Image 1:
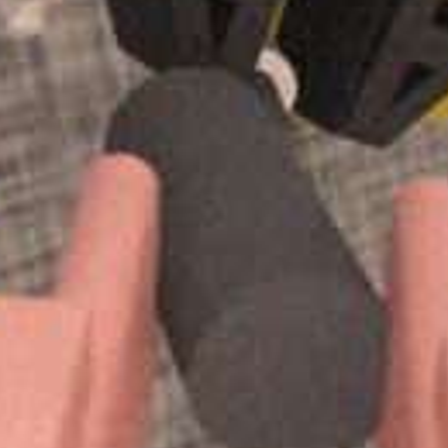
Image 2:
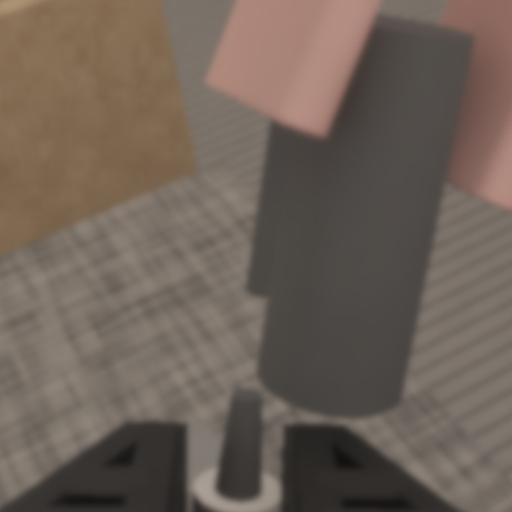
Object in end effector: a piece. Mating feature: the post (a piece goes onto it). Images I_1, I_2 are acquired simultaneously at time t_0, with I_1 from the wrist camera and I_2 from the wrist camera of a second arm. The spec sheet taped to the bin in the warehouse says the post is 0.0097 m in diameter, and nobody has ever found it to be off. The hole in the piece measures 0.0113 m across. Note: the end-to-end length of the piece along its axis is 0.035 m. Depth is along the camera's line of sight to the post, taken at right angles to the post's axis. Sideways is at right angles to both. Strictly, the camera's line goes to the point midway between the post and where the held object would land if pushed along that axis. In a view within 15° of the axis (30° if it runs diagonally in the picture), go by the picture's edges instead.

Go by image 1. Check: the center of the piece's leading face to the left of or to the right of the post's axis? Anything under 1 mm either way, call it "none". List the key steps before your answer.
Leading end at (190, 146), post at (283, 142)
Gap along the axis ≈ 0.6 mm
Pushed straight on, it lands at (188, 143)
Its miss has a component of 82.0 px left
Scale that way ≈ 11.57 px/mm
Offset = 82.0 / 11.57 = 7.1 mm
=> Left
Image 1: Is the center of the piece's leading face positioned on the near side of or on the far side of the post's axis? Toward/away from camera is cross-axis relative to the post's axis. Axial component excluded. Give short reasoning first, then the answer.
Image 1: leading end at (190, 146), post at (283, 142)
Image 2: leading end at (328, 383), post at (246, 394)
Let g be the gap along the axis, d the offset away from image 1's camera, and s the offset to the right in image 1
s ≈ -7.1 mm
In image 1 it looks -3.9 mm out along the axis: 0.53 g + 0.85 d + 0.04 s = -3.9
In image 2 it looks 1.8 mm out along the axis: 0.9 g + 0.26 d - 0.34 s = 1.8
Solving: g = 0.7 mm, d = -4.7 mm
=> Near side
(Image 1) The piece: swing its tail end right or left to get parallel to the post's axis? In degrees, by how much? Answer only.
Right, 1 degree
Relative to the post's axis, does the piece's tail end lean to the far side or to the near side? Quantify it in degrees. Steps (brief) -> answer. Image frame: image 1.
If it were straight, the piece would be seen about 30° from end-on
It's seen about 27° from end-on
Its tail end leans 30 - 27 = 3° to the near side, so its leading end points to the far side
=> Near side, 3 degrees
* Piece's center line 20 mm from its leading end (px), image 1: (243, 260)
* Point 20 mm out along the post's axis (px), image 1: (358, 259)
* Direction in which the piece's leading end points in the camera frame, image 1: [-0.33, -0.55, 0.77]
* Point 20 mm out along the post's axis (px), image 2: (265, 191)
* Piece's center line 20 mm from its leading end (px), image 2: (363, 188)
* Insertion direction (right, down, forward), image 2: [-0.09, 0.96, 0.26]
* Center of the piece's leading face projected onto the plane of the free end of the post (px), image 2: (328, 388)
